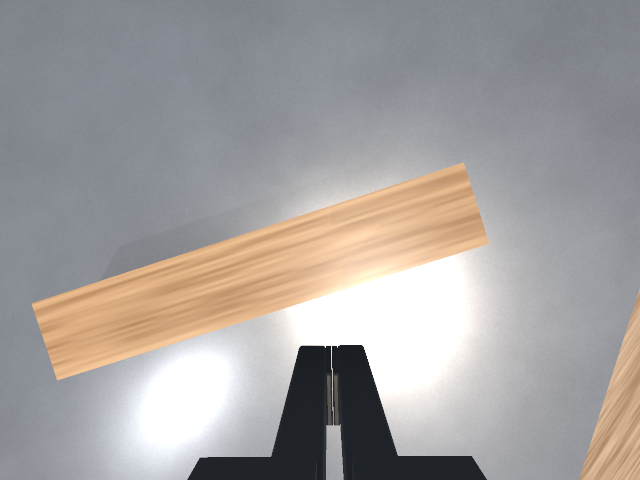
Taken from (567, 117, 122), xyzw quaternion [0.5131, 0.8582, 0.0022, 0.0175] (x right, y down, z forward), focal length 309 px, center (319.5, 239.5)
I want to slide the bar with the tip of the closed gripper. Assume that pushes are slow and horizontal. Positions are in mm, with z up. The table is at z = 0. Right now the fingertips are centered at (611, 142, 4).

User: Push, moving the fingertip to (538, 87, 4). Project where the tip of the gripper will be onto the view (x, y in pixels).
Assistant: (295, 128)

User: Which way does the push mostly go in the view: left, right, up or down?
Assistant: up

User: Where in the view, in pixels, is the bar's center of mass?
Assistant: (264, 269)

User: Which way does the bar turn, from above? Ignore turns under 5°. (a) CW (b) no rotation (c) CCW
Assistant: c

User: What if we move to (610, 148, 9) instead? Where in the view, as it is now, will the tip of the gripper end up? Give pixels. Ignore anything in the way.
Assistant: (347, 375)

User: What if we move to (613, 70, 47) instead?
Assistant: (74, 310)

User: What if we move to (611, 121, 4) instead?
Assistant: (283, 339)
